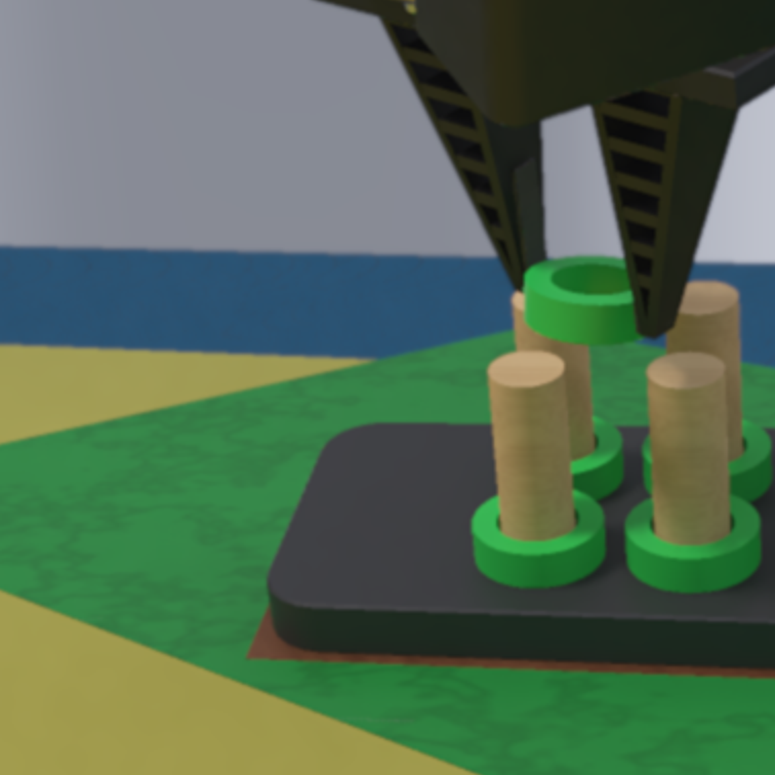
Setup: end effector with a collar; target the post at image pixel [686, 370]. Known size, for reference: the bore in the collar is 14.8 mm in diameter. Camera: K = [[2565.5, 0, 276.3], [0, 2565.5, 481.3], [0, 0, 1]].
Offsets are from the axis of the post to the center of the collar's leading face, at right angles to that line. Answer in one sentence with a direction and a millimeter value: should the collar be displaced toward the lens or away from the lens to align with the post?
It should be displaced 2.9 mm away from the lens.
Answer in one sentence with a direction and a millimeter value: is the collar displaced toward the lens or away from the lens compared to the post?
It is displaced 2.9 mm toward the lens.
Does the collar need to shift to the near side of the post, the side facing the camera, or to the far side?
far
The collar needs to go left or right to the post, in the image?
Right
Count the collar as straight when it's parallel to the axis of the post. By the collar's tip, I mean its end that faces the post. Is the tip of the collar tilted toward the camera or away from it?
toward
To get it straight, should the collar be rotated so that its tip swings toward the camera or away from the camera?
Away from the camera
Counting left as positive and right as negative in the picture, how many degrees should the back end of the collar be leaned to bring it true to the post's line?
5°
